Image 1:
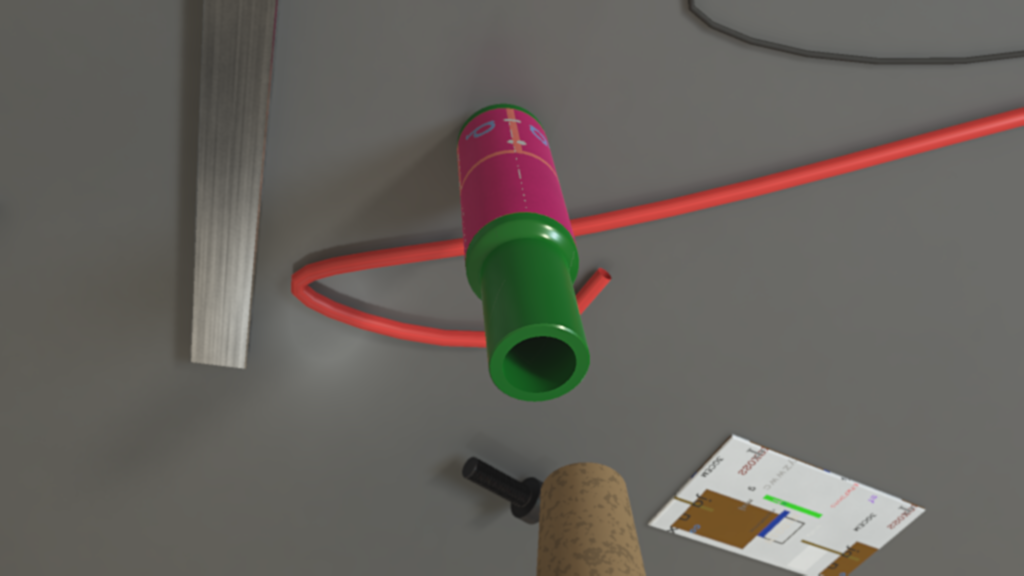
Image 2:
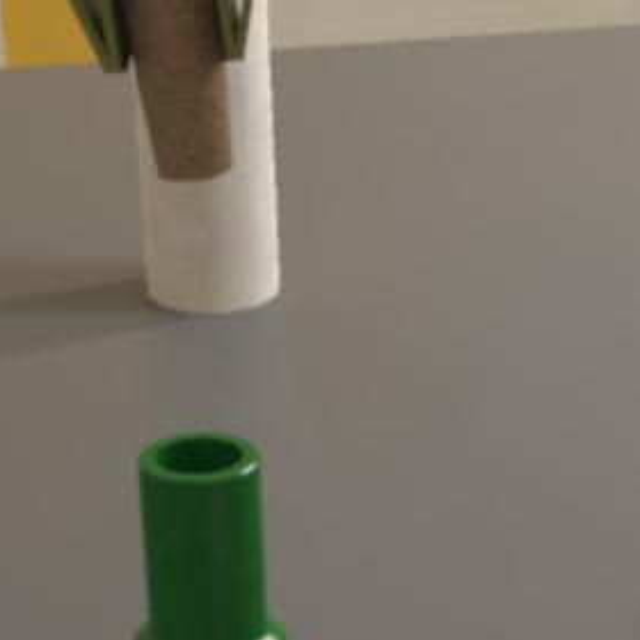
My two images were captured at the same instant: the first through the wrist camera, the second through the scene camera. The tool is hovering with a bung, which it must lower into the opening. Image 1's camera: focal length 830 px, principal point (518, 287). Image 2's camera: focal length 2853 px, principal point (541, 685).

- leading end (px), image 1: (583, 491)
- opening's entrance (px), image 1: (539, 365)
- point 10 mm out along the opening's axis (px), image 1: (544, 395)
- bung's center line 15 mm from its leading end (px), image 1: (590, 571)
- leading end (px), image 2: (195, 169)
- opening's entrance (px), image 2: (198, 456)
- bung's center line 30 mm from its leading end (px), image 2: (171, 8)
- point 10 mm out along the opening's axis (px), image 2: (195, 406)
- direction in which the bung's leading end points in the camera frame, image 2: [0.09, 0.87, 0.49]
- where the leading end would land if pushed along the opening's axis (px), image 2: (210, 421)
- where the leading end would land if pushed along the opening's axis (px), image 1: (546, 306)

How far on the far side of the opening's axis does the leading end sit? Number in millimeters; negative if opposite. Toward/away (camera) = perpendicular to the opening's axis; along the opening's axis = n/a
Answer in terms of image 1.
-15.8

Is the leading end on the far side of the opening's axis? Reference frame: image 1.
no

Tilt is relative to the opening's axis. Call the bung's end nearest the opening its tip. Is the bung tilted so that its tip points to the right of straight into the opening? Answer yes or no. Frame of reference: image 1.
yes
